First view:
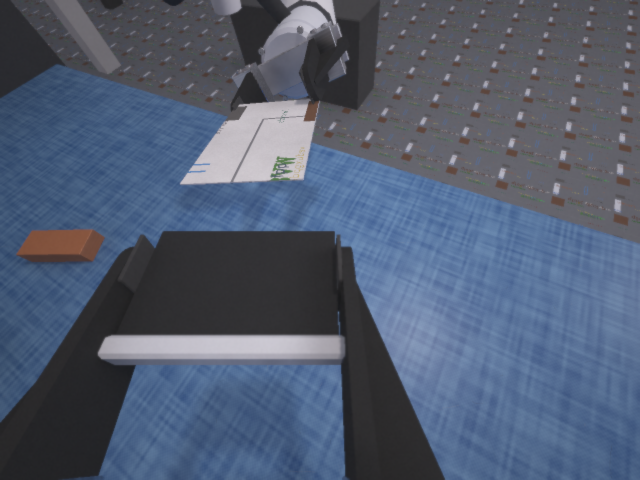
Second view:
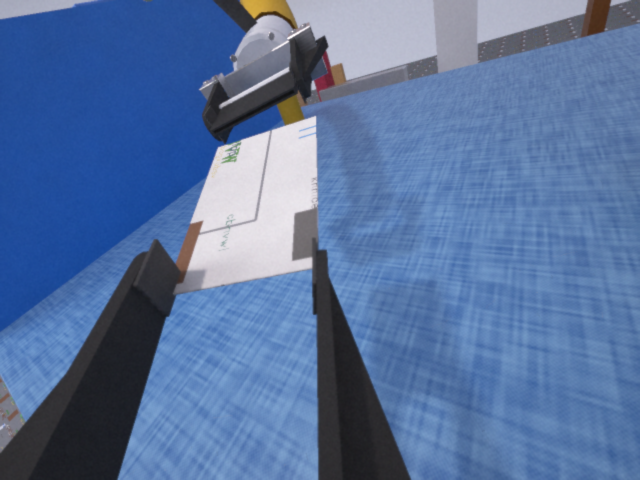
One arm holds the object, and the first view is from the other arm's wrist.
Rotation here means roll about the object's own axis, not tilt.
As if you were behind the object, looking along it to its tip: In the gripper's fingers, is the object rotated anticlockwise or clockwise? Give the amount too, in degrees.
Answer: Anticlockwise, 18°
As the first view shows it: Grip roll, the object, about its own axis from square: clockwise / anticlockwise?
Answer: Clockwise
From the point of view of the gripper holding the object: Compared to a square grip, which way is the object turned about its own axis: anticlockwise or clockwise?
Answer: Anticlockwise
